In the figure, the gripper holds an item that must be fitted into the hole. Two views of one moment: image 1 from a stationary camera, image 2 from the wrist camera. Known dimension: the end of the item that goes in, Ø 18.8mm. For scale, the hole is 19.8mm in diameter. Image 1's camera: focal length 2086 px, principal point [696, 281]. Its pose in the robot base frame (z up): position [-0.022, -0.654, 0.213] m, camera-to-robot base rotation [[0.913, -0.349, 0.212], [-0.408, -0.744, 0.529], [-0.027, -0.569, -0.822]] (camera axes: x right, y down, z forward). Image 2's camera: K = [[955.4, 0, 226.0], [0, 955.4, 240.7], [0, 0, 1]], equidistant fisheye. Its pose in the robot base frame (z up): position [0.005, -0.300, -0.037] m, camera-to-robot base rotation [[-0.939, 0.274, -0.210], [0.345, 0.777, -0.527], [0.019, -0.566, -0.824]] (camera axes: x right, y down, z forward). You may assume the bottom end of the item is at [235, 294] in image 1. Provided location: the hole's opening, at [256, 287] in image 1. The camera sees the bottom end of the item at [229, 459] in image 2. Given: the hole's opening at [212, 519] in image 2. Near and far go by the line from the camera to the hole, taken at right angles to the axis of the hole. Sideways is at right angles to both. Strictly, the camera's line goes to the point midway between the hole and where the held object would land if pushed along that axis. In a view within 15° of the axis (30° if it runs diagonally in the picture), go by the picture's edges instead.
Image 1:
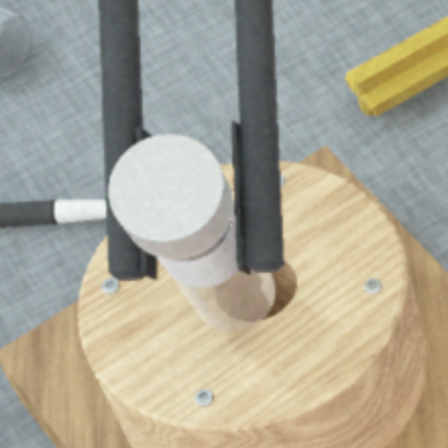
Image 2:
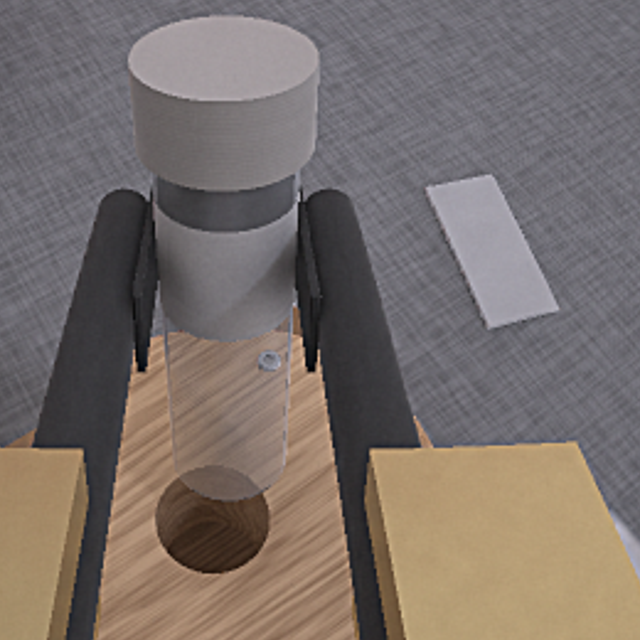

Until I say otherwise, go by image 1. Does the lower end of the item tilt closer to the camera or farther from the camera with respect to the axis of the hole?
Farther

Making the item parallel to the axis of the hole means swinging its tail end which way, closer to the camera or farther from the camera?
Farther

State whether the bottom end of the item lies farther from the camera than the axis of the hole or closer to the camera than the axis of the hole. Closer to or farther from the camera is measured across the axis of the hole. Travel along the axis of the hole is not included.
Closer

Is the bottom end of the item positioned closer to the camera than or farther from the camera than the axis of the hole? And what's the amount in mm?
Closer, 6.5 mm

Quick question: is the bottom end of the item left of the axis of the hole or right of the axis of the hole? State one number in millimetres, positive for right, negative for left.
-5.1
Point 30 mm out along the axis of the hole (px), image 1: [229, 212]
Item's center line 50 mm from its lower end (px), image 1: [190, 225]
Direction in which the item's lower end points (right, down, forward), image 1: [-0.02, 0.29, 0.96]
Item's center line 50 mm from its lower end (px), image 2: [226, 218]
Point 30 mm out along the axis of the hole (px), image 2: [213, 455]
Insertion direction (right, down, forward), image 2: [-0.02, 0.57, 0.82]
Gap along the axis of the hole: 8.6 mm
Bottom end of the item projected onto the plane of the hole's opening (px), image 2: [228, 477]
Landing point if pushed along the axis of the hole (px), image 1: [242, 314]
